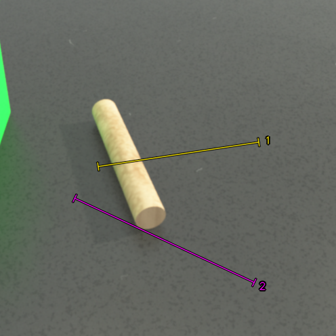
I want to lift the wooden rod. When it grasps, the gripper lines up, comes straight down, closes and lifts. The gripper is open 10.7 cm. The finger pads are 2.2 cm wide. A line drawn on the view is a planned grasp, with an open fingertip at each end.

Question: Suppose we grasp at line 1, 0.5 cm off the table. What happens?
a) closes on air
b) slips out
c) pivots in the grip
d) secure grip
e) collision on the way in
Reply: d
